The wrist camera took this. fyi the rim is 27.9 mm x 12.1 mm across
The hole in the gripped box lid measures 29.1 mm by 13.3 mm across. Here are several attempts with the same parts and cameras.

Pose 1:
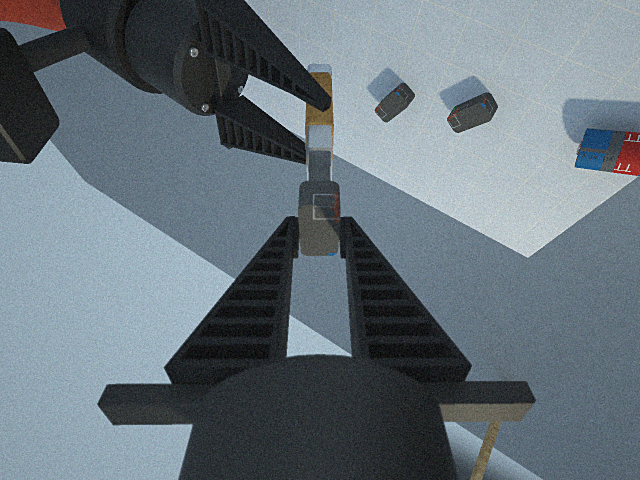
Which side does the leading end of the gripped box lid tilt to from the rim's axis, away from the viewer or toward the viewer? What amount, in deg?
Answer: 0°
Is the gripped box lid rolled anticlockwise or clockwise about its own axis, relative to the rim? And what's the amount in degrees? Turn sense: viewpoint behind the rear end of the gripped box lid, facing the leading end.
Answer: 0°
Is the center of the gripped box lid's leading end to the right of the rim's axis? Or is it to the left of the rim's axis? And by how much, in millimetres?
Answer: 0.0 mm
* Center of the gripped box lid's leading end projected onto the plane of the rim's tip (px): (319, 171)
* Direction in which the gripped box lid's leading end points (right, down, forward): [-0.01, -0.77, 0.63]

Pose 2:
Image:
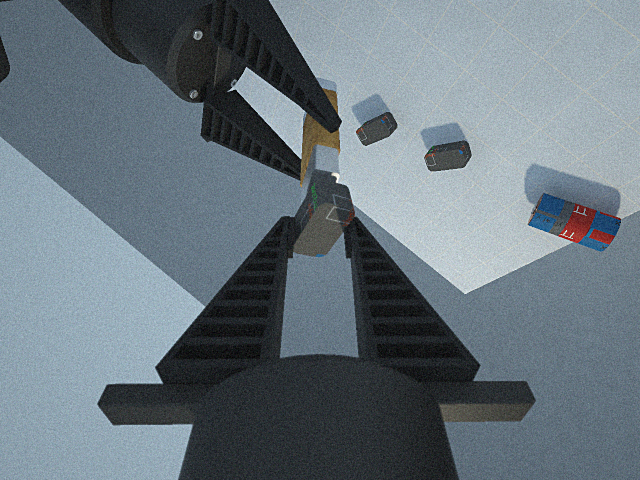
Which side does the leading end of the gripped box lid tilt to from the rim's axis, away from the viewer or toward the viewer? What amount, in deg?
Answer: 0°
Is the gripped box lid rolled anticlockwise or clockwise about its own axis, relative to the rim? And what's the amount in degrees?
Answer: Clockwise, 10°
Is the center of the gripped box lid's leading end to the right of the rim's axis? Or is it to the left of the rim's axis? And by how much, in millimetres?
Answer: Left, 0.3 mm
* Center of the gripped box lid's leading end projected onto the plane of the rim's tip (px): (318, 189)
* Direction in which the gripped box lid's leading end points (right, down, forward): [-0.13, -0.77, 0.62]

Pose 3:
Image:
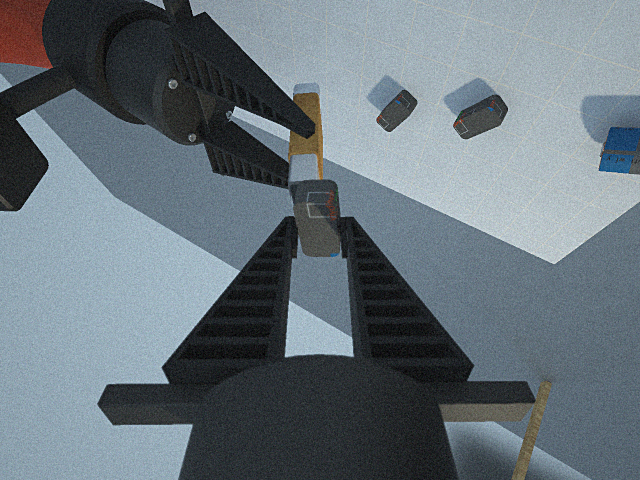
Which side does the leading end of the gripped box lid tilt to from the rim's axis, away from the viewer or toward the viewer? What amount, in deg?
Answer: Away, 3°
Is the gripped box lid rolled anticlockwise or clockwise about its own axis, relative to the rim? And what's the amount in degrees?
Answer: Anticlockwise, 2°
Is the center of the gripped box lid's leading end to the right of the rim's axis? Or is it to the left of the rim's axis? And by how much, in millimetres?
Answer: Right, 6.8 mm
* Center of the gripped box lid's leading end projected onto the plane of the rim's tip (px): (321, 204)
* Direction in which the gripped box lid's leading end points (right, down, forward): [0.09, -0.74, 0.67]

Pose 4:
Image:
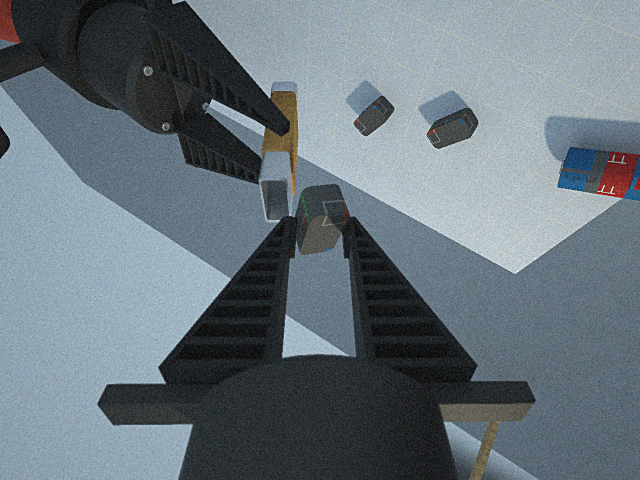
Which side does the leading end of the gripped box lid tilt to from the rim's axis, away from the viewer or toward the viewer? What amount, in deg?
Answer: Toward, 11°
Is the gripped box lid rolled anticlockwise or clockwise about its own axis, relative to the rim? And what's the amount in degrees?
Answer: Clockwise, 10°
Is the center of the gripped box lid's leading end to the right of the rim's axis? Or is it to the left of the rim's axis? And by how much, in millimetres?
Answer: Right, 17.1 mm
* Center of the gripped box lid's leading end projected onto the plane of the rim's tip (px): (314, 197)
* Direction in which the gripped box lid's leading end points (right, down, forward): [-0.28, -0.86, 0.42]

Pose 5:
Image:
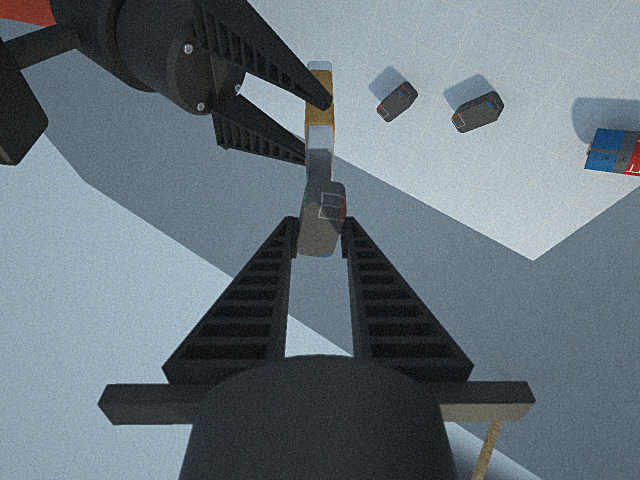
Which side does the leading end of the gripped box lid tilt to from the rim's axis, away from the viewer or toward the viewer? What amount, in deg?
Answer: Away, 2°
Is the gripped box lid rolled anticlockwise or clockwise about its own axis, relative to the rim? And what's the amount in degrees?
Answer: Clockwise, 11°
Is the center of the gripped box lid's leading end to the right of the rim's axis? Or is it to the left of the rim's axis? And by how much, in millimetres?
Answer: Right, 0.2 mm
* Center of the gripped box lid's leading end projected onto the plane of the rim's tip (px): (319, 183)
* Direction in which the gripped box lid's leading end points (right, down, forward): [-0.01, -0.75, 0.66]

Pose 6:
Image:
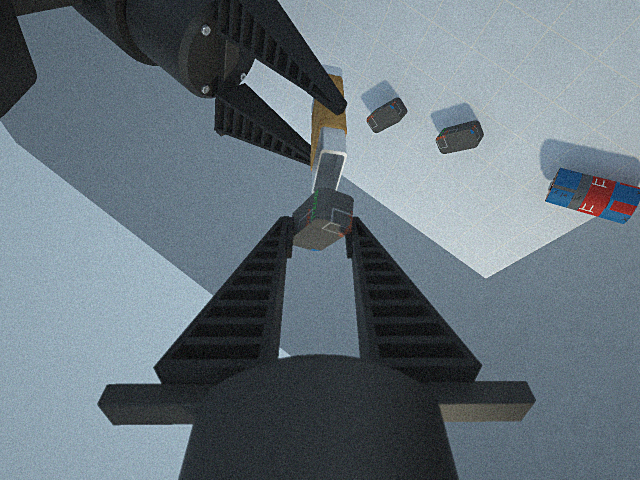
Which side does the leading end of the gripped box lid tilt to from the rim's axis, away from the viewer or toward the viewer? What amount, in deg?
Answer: Toward, 16°
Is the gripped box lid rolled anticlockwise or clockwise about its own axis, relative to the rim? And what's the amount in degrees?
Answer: Clockwise, 17°
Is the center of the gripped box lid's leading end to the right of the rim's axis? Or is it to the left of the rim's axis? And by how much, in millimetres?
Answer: Left, 3.3 mm
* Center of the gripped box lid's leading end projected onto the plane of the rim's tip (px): (321, 172)
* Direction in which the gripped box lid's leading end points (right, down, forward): [0.10, -0.92, 0.39]
